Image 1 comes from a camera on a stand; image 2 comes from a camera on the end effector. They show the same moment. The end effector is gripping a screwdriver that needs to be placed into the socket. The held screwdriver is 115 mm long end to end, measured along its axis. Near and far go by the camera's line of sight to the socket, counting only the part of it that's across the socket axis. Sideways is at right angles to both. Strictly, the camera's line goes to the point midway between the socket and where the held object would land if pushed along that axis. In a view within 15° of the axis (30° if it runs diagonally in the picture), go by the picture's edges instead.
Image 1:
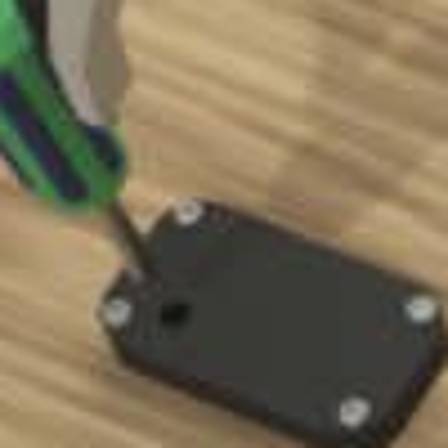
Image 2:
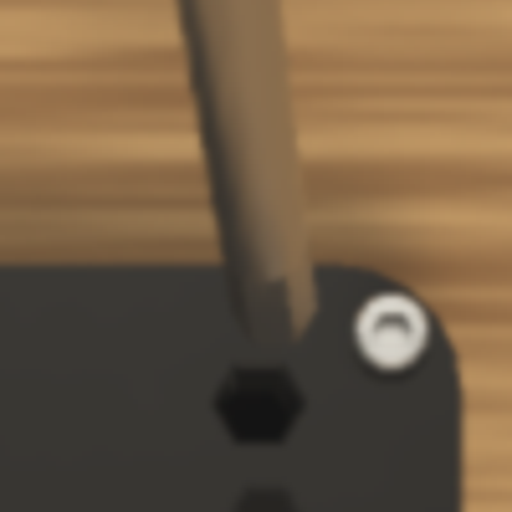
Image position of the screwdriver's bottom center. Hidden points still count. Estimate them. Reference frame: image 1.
[147, 270]
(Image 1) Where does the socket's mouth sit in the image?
[174, 314]
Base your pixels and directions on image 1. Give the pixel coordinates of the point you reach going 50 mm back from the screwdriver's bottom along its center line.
[80, 168]
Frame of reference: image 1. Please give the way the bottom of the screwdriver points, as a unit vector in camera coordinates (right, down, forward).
[0.00, 0.26, 0.97]
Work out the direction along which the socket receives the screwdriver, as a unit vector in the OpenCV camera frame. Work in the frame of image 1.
[0.04, 0.46, 0.89]
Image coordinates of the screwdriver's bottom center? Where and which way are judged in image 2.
[274, 313]
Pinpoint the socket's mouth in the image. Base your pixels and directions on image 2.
[259, 402]
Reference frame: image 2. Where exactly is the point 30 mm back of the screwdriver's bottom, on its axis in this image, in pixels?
[237, 67]
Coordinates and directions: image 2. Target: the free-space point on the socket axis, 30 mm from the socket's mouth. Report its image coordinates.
[287, 276]
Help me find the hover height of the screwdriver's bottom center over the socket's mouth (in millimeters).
17 mm
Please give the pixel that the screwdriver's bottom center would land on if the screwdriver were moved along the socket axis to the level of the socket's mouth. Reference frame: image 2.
[259, 383]
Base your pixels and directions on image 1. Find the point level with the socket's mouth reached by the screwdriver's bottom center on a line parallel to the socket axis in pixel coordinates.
[170, 319]
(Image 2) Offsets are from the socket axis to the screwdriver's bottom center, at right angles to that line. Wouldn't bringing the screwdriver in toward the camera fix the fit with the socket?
Yes
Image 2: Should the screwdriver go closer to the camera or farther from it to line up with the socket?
Closer
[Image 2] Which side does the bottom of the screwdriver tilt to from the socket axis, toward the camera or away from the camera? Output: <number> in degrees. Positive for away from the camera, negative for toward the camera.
-8
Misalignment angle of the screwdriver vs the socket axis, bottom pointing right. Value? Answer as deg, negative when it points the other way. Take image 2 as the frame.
10
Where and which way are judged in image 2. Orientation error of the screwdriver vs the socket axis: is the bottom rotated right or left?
Right
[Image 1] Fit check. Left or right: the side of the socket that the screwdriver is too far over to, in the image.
Left
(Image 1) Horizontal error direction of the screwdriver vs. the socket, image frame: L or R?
L
